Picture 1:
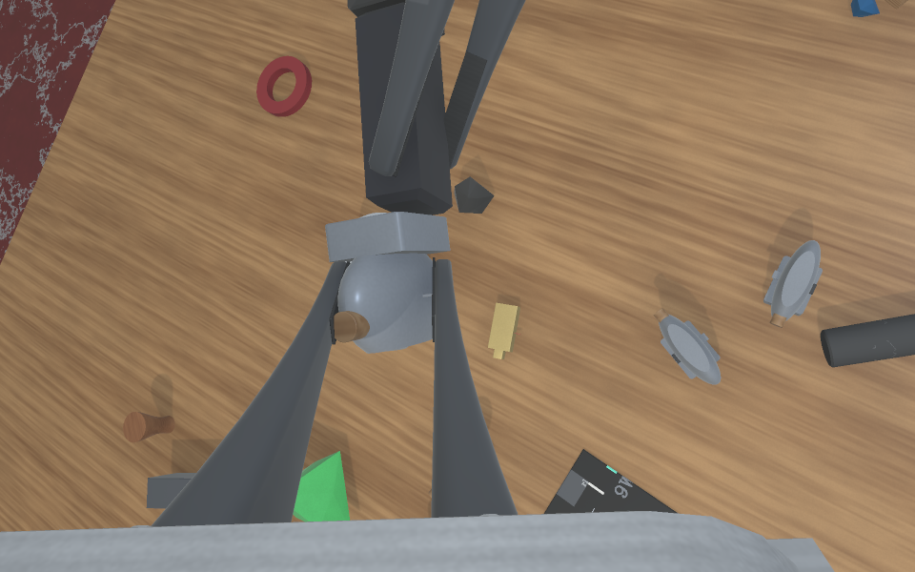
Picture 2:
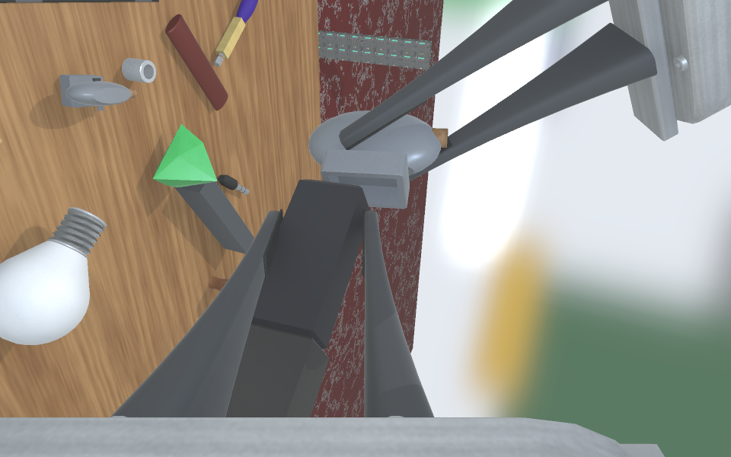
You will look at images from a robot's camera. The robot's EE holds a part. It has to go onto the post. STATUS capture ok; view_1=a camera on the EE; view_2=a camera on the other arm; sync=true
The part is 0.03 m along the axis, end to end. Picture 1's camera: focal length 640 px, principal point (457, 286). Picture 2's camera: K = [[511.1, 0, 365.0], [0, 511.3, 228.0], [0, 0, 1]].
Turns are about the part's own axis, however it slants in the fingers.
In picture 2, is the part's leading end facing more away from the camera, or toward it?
toward
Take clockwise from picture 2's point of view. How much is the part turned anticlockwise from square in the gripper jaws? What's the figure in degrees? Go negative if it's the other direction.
-24.3
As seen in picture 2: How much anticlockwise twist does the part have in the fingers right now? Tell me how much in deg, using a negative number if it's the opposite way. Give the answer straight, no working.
-24.3
